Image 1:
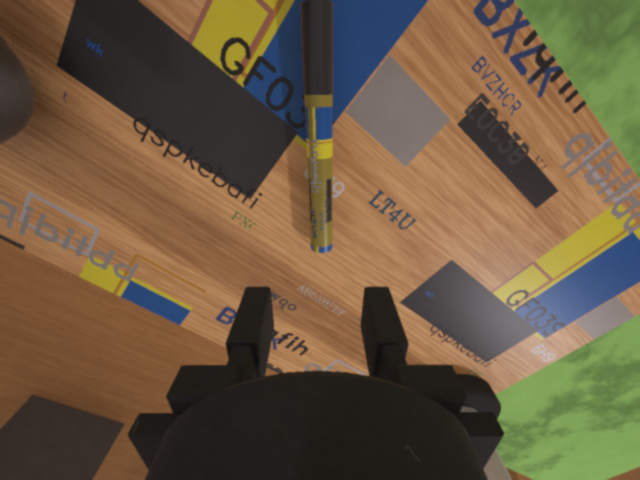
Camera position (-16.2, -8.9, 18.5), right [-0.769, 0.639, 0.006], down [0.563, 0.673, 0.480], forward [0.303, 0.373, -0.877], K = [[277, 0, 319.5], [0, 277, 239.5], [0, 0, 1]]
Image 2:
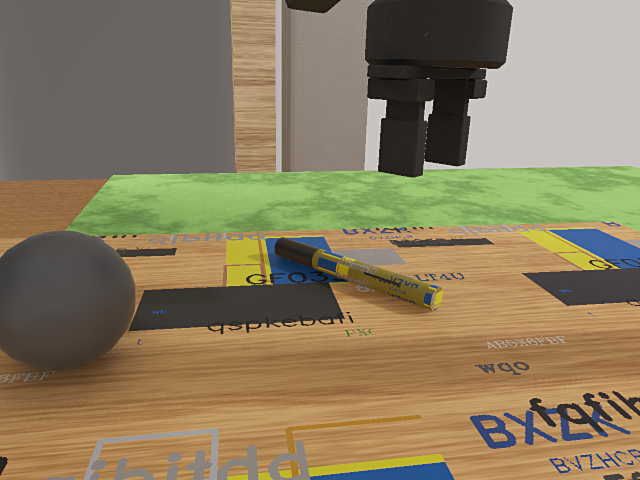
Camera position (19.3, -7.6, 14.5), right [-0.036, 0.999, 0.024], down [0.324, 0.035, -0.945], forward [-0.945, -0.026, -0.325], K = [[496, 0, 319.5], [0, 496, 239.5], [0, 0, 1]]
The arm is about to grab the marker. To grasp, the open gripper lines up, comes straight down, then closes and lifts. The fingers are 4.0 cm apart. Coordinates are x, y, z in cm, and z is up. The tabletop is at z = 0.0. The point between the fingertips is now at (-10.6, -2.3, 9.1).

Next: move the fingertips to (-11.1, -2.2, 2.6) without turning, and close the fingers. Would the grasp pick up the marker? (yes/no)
no

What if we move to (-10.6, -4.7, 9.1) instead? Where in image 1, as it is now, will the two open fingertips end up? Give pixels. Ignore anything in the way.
(231, 273) and (328, 273)

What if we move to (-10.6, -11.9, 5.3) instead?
(131, 120) and (222, 121)
